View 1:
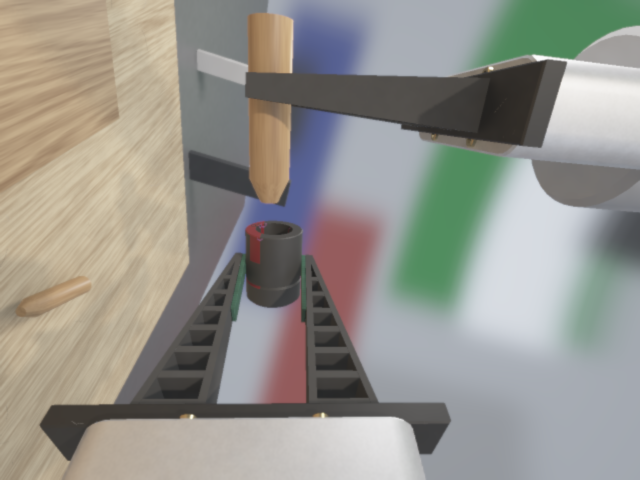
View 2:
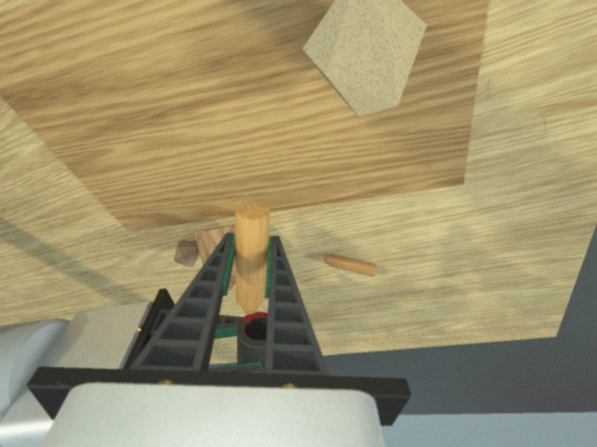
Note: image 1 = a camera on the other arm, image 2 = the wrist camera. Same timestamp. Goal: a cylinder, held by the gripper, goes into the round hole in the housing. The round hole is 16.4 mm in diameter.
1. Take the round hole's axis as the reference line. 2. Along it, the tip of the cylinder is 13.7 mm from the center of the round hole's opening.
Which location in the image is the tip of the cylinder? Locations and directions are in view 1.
(269, 201)
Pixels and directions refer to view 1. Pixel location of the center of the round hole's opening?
(274, 228)
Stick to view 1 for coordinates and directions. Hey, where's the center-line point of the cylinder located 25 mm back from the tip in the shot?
(269, 138)
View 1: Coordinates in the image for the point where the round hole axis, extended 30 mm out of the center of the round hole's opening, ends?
(275, 159)
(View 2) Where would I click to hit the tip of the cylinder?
(249, 309)
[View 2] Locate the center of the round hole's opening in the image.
(258, 328)
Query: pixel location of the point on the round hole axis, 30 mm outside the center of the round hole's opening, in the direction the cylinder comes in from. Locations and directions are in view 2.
(260, 291)
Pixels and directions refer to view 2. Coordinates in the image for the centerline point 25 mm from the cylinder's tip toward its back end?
(250, 275)
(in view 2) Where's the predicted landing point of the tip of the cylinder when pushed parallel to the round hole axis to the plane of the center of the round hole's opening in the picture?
(249, 325)
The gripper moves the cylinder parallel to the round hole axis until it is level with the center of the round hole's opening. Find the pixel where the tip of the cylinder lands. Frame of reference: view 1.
(268, 232)
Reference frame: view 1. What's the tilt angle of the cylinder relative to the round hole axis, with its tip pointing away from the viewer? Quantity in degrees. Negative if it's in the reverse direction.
0
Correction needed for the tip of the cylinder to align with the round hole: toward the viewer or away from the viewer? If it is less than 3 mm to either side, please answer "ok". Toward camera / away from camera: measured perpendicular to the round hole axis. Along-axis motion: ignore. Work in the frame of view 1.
away
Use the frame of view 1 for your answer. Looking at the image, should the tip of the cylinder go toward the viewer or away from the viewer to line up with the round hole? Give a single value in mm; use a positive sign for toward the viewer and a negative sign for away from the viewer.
-5.5
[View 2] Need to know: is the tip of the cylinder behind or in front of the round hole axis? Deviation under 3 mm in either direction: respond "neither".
neither
